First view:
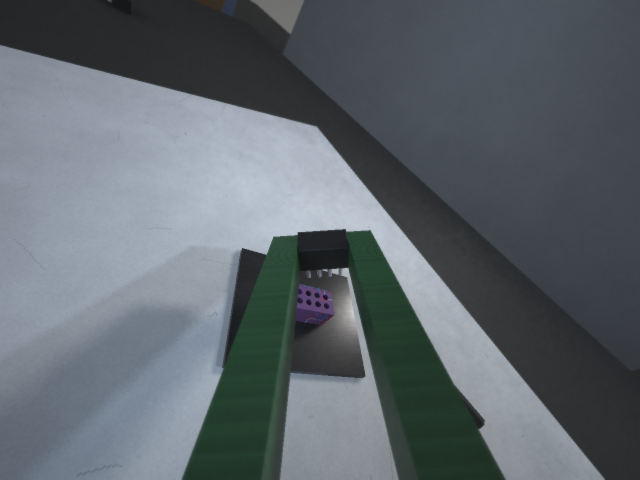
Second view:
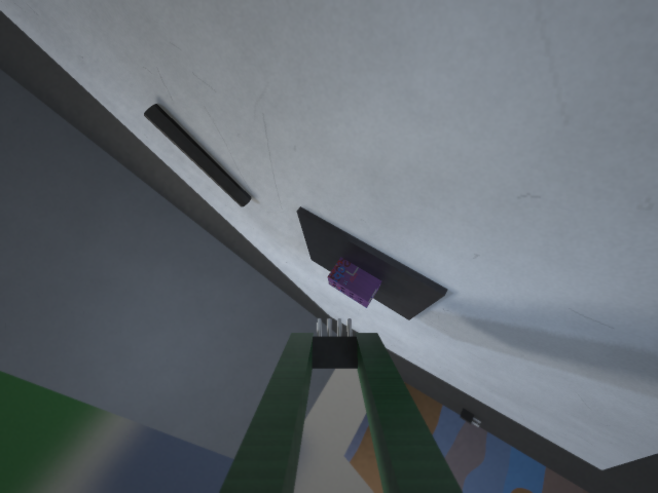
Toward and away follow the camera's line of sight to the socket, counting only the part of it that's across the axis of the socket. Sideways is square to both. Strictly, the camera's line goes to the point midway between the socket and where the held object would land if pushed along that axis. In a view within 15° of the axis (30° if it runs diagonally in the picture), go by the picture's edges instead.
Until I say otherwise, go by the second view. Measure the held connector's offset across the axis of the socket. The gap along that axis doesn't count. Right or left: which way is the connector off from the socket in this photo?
It's off to the right.

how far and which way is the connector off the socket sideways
1.8 mm right

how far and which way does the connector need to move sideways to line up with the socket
1.8 mm left

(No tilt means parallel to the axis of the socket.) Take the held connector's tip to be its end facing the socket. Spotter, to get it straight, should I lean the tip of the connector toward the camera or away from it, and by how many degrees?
Toward the camera, 4.1°

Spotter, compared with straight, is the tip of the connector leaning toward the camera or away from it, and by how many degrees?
Away from the camera, 4.1°

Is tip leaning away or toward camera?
away

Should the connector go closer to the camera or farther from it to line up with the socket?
Closer

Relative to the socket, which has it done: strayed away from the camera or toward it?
away

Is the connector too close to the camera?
No.

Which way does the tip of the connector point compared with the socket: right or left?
Left
